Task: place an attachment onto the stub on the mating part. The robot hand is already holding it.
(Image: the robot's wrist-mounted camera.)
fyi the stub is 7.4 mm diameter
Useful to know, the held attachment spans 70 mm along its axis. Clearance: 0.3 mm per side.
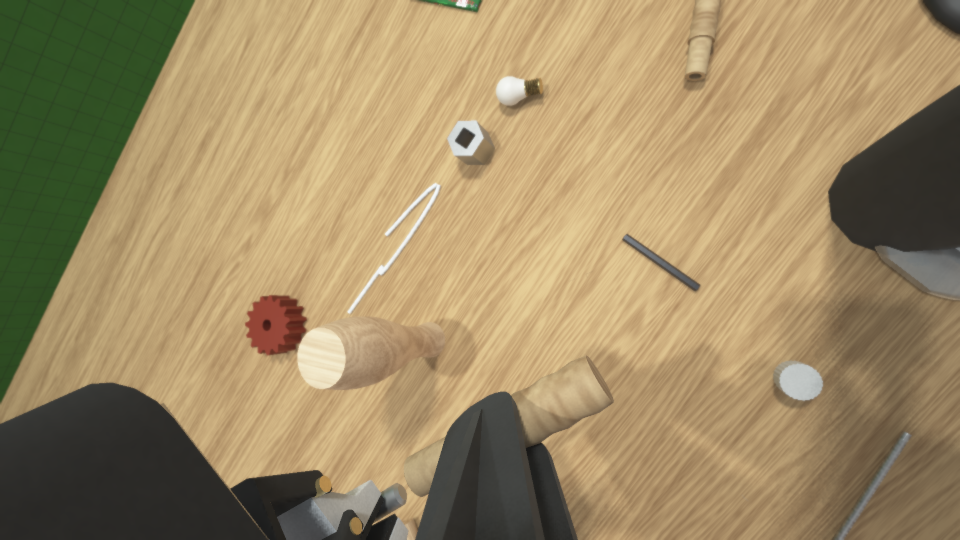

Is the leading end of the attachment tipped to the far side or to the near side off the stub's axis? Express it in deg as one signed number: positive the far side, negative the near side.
7
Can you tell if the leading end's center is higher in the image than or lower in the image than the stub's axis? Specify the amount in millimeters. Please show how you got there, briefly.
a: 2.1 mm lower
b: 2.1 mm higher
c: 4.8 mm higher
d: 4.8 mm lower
Leading end at (416, 476), stub at (402, 492)
Gap along the axis ≈ 7.2 mm
Pushed straight on, it lands at (398, 486)
Its miss has a component of 6.7 px toward the top of the picture
Scale that way ≈ 3.15 px/mm
Offset = 6.7 / 3.15 = 2.1 mm
=> b
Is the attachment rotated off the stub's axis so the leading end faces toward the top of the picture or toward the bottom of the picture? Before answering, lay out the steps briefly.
Leading end at (416, 476)
50 mm back along its center line: (542, 408)
If it were straight, that would be at (542, 399)
The difference has a component of 8.0 px toward the bottom of the picture
At about 3.32 px/mm, that's 8.0 / 3.32 = 2.4 mm
Its tail end leans asin(2.4 / 50) = 3° that way, so its leading end points toward the top of the picture
=> up
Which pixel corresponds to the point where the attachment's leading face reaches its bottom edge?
(424, 496)
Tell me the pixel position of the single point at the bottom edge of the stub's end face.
(405, 499)
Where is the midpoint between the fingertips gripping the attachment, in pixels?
(498, 428)
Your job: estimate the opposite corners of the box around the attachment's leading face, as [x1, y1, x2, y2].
[403, 456, 428, 497]
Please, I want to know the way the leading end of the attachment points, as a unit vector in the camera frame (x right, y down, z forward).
[-0.82, 0.53, 0.23]
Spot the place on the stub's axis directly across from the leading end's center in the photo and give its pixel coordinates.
(420, 481)
